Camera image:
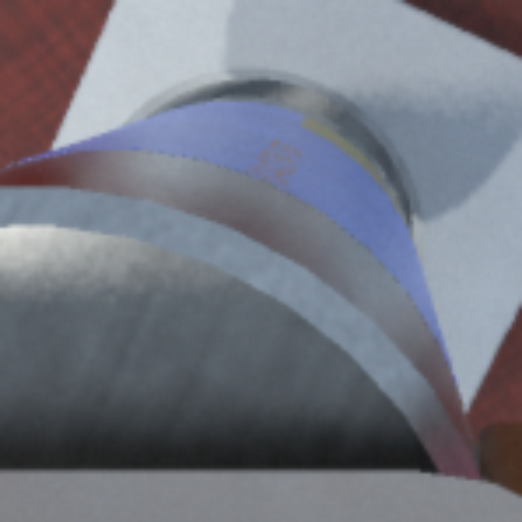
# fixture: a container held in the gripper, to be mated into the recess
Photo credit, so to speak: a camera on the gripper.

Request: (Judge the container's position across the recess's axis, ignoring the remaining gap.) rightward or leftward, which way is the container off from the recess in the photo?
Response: rightward
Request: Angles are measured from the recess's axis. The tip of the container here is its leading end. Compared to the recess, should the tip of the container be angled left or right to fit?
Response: Right.
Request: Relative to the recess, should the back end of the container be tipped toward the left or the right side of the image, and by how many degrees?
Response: Toward the left side, 2 degrees
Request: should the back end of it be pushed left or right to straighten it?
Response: left
